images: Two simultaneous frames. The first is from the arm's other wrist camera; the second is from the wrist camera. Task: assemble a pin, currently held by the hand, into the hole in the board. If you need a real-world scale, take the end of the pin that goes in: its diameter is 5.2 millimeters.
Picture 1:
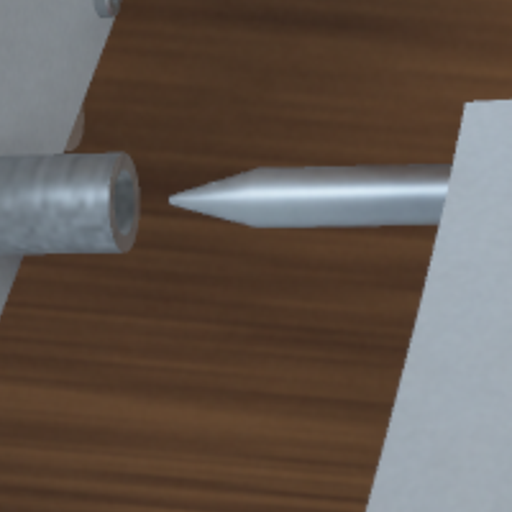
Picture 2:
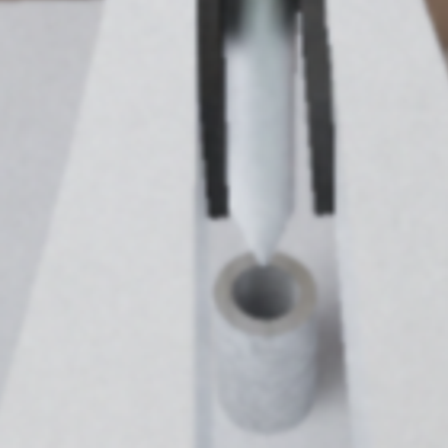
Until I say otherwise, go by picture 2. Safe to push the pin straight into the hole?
Yes. It's lined up and straight, so slide it straight in.
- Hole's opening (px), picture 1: [124, 202]
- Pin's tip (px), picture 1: [170, 200]
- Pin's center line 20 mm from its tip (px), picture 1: [397, 195]
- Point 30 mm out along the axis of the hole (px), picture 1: [465, 195]
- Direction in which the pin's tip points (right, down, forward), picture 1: [-0.99, 0.03, 0.11]
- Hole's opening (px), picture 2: [265, 292]
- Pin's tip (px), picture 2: [263, 261]
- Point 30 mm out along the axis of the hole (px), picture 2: [262, 48]
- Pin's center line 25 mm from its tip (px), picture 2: [261, 55]
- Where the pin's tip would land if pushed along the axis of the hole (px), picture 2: [264, 291]
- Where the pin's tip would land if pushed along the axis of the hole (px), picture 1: [124, 201]
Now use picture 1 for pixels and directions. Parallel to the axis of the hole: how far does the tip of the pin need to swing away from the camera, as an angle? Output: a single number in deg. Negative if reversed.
0
